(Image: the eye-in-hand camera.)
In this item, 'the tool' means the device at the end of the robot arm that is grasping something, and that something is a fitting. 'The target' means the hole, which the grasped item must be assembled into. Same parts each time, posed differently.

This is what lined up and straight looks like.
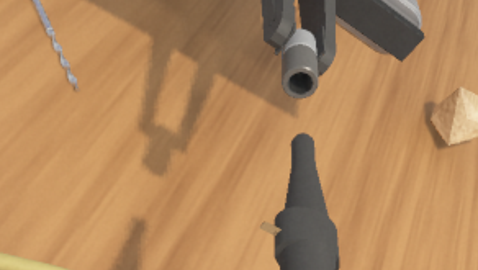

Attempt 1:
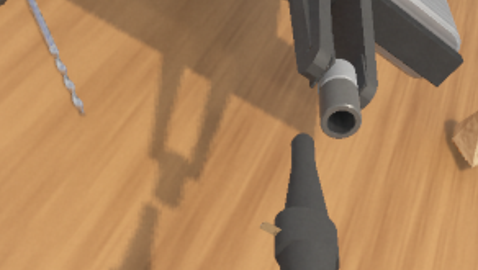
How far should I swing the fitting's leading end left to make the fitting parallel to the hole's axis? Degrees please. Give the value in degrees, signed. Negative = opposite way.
0.0

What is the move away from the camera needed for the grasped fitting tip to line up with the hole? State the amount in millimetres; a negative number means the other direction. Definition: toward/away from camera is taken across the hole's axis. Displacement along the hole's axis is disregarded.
-4.4
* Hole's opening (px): (341, 122)
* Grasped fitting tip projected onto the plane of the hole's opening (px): (302, 139)
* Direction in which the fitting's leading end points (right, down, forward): [0.03, -0.77, 0.64]

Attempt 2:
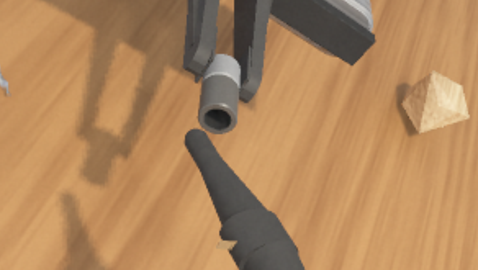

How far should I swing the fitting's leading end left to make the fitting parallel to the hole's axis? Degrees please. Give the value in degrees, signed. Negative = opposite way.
-27.5

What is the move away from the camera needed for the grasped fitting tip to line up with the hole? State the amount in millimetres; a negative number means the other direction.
4.4
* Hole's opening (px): (217, 119)
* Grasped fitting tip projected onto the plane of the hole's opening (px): (197, 104)
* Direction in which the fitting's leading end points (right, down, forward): [-0.44, -0.76, 0.49]

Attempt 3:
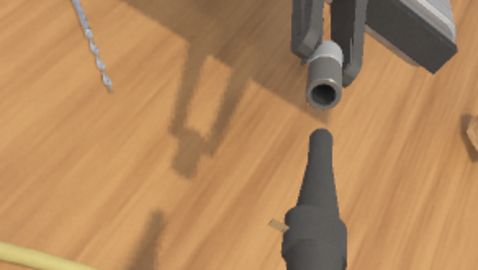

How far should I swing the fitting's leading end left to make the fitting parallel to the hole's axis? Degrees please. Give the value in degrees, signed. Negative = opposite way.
0.2

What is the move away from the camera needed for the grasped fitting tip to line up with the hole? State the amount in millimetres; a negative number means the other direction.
4.9
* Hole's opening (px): (323, 95)
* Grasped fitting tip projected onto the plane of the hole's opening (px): (324, 81)
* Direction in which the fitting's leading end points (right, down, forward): [0.10, -0.79, 0.61]

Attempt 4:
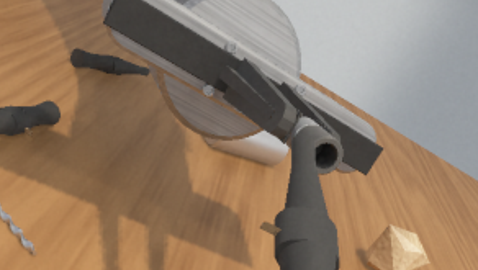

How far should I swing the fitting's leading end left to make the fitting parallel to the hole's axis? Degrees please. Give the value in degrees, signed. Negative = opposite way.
14.3

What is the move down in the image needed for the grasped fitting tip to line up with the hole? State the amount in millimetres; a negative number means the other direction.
5.8
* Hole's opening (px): (324, 156)
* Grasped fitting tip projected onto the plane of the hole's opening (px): (300, 138)
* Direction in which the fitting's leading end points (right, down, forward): [0.03, -0.77, 0.64]
